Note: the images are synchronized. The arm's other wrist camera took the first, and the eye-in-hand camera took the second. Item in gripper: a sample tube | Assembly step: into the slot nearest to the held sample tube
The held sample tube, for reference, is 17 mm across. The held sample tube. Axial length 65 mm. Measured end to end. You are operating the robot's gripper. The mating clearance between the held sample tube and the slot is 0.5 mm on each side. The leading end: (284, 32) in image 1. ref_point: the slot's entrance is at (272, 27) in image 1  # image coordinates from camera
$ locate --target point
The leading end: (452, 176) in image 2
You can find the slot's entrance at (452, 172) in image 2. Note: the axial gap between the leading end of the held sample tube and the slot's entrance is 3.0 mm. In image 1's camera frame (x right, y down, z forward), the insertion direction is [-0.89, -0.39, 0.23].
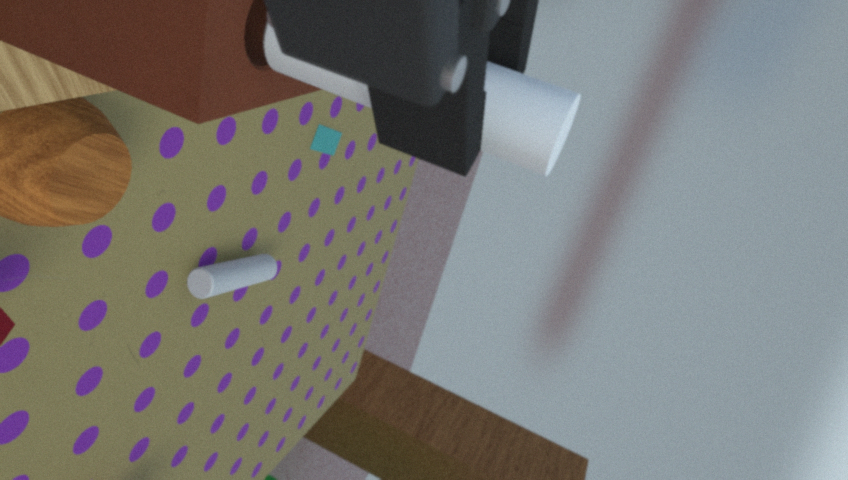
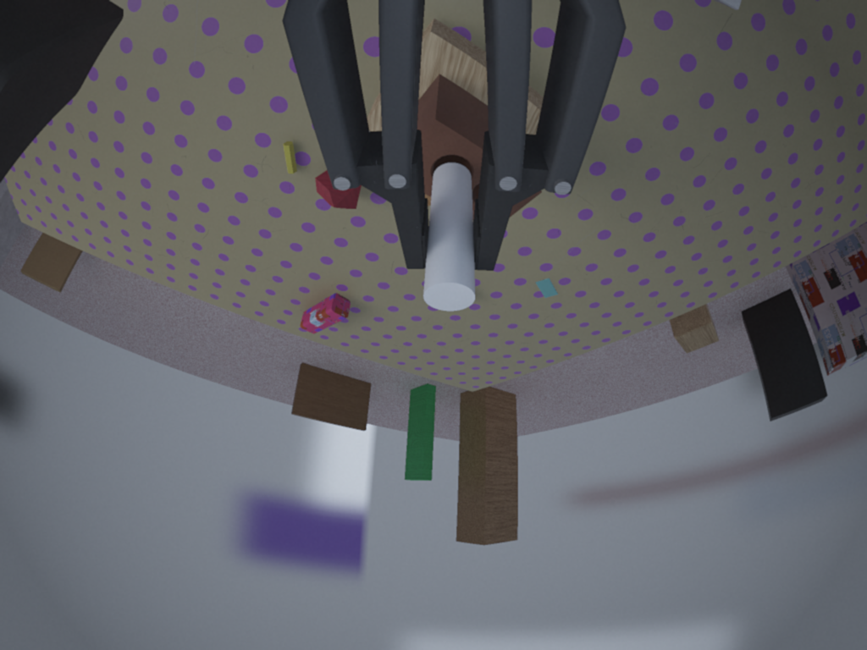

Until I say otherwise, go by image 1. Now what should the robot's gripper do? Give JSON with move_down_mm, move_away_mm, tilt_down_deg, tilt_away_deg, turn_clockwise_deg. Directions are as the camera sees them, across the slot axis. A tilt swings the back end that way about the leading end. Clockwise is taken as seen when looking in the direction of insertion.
{"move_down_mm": -0.3, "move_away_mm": -0.3, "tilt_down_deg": 0, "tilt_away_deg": 0, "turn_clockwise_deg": 0}
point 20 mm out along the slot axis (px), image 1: (350, 55)
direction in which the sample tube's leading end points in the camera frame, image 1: [-0.89, -0.39, 0.24]
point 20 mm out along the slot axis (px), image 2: (451, 199)
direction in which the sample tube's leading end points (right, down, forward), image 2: [0.05, -0.88, 0.48]
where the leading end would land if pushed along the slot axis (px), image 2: (452, 172)
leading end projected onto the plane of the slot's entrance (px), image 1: (273, 28)
